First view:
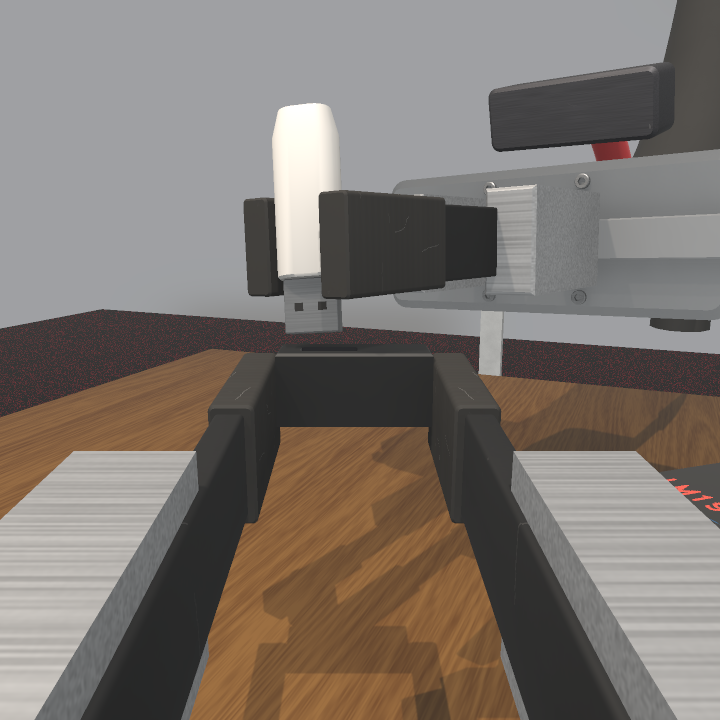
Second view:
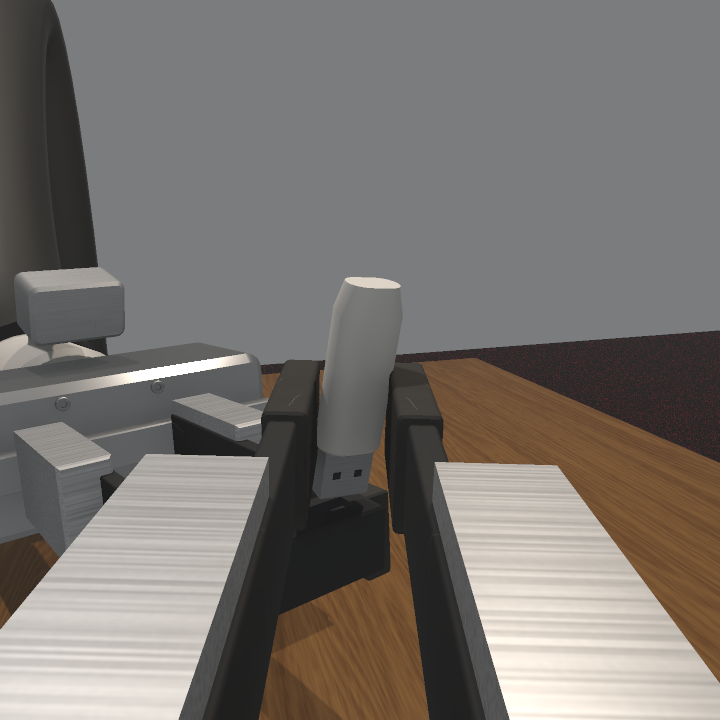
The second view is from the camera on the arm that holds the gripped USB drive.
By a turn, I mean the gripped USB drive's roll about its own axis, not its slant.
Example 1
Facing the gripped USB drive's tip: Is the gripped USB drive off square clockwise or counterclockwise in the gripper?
Clockwise
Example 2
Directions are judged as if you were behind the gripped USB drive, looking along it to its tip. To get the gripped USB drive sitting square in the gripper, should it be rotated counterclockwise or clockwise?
Clockwise
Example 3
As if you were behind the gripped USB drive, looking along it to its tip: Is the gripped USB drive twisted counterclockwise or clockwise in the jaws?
Counterclockwise
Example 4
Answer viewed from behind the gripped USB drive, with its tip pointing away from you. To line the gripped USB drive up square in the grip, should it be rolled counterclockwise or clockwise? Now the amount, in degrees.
Clockwise, 28 degrees
